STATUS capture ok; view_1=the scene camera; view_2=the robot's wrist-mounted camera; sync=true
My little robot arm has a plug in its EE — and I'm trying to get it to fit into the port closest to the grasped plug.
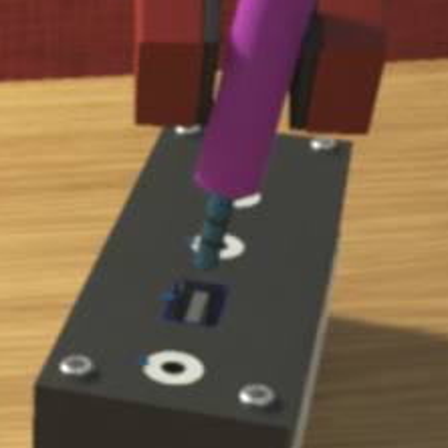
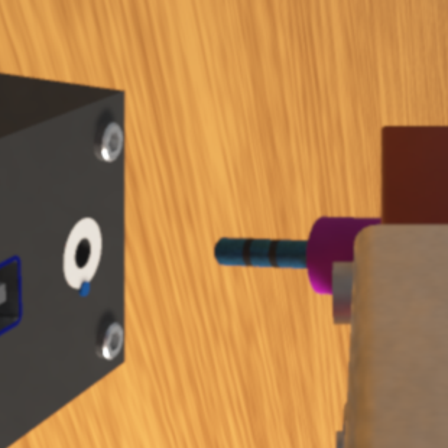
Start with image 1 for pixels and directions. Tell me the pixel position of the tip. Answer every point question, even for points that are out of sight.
(204, 266)

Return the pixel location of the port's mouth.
(173, 368)

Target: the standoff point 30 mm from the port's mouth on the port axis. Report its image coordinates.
(188, 194)

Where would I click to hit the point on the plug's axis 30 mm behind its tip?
(255, 78)

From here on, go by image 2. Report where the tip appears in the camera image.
(218, 251)

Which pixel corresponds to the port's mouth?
(82, 253)

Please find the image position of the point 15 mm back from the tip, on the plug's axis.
(329, 255)

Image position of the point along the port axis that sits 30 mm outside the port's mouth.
(298, 293)

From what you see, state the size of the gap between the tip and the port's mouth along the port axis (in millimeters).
18.9 mm

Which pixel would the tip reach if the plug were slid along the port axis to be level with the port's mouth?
(84, 227)

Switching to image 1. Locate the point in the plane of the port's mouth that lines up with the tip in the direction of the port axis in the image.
(194, 373)

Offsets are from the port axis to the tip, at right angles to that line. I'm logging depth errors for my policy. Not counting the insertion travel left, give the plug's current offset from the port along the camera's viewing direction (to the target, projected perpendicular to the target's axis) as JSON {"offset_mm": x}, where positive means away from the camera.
{"offset_mm": -1.0}

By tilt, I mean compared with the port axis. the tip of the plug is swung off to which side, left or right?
left

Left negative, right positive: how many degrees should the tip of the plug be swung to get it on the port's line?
8°

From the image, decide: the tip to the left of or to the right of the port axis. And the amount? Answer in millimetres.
Right, 3.2 mm
